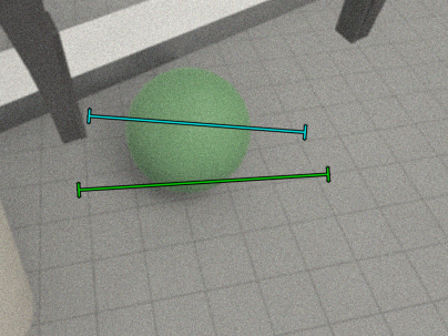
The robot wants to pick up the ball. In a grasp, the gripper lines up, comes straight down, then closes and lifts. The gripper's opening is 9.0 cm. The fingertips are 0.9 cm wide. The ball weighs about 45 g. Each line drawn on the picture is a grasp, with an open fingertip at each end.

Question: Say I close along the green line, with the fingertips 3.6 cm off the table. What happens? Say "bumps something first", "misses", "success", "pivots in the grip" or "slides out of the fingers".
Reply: misses
